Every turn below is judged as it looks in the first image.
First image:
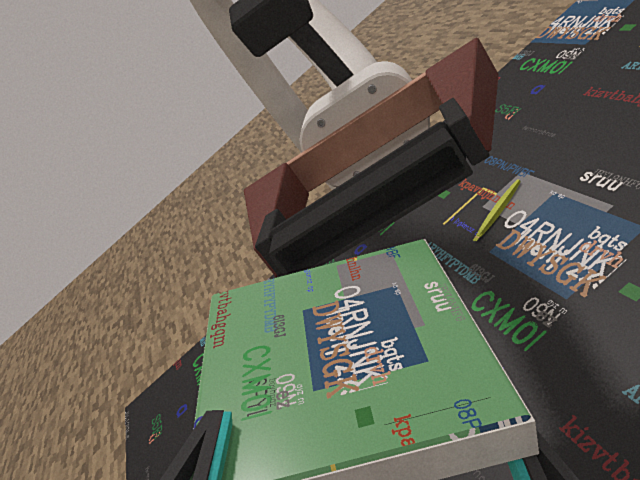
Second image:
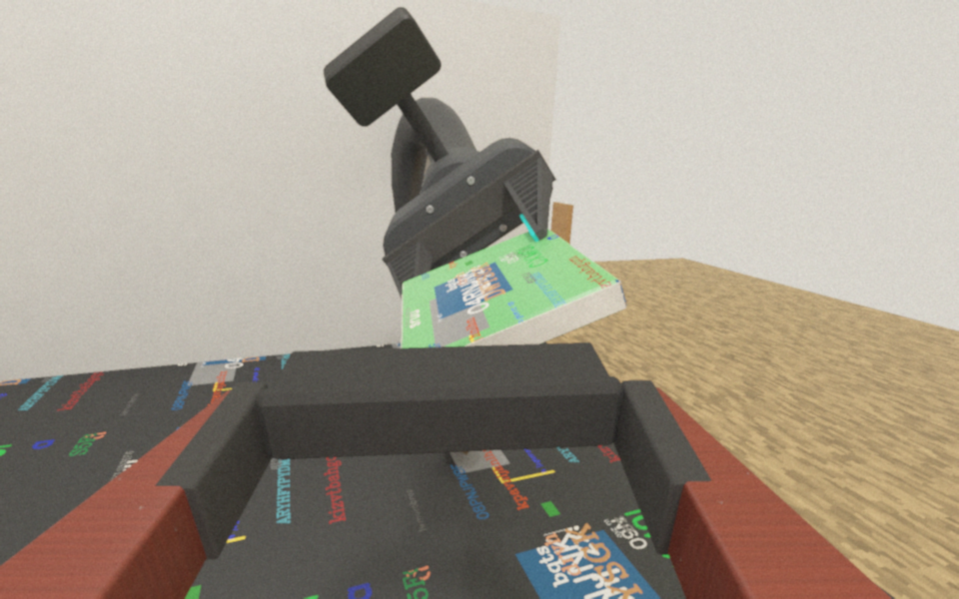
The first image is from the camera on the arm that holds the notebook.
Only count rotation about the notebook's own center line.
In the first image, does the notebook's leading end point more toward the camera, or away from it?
Away
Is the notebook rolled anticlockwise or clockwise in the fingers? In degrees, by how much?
Anticlockwise, 14°
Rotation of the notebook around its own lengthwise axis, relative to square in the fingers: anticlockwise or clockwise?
Anticlockwise
